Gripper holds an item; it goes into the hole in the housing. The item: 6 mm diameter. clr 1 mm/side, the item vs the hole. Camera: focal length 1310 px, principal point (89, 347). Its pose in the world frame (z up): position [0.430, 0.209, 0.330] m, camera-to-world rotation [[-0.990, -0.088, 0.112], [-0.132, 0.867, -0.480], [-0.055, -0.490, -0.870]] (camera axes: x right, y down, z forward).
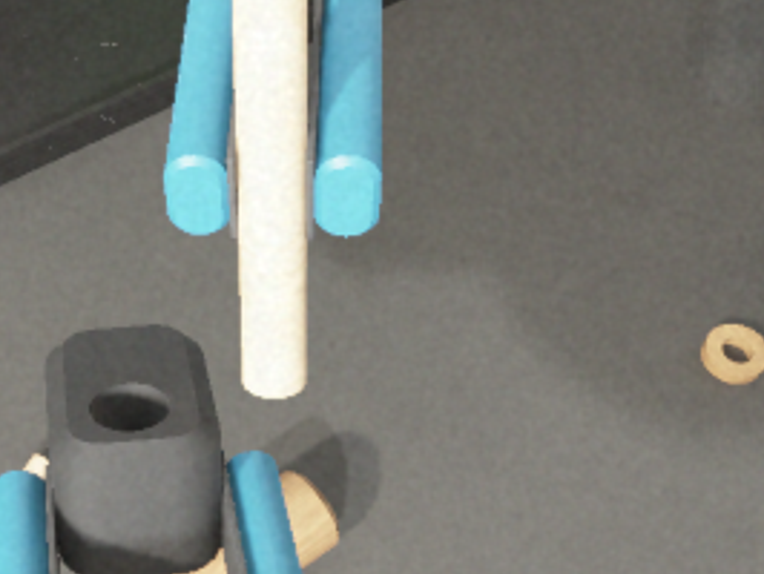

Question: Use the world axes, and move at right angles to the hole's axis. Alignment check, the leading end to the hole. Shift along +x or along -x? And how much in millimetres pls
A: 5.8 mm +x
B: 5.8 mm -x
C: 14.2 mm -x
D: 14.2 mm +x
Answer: D

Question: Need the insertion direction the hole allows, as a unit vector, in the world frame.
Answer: [-0.07, 0.45, -0.89]

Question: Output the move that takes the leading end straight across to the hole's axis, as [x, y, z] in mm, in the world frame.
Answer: [14.2, 0.9, -0.7]

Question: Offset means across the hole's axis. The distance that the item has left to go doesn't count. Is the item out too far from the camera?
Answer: No

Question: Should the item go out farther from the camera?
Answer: Yes

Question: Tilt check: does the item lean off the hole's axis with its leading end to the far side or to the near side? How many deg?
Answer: 0.2° to the far side

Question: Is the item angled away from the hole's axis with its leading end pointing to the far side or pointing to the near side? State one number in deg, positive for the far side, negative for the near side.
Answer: +0.2

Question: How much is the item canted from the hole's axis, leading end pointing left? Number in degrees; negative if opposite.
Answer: -1.4

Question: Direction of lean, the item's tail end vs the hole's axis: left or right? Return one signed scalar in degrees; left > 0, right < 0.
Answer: +1.4

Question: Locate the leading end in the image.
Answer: (274, 379)

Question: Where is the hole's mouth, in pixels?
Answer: (129, 406)

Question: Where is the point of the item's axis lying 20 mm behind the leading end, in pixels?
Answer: (272, 194)

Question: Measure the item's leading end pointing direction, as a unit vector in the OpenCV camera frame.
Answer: [0.09, 0.83, 0.55]

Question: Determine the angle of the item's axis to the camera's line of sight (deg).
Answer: 54.8

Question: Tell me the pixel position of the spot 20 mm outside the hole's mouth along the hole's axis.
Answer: (119, 229)

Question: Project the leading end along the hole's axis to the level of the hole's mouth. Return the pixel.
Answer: (273, 409)

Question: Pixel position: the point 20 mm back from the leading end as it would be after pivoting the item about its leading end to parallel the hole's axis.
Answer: (277, 194)
